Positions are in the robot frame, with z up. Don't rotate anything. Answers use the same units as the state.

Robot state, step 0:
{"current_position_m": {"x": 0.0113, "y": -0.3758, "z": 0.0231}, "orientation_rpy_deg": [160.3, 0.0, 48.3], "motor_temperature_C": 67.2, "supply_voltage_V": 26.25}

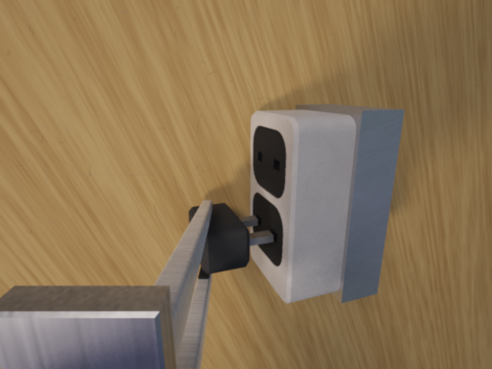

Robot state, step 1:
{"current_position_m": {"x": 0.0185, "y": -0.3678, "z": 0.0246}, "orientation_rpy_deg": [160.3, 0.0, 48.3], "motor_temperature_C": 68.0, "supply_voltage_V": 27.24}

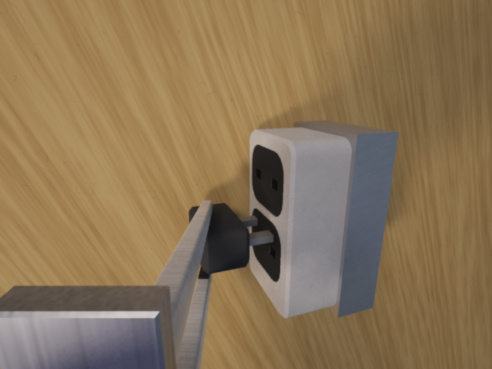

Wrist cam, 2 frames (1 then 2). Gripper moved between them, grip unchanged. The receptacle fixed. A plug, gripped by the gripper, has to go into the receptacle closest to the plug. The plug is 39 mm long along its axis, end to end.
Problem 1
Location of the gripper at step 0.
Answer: {"x": 0.0113, "y": -0.3758, "z": 0.0231}
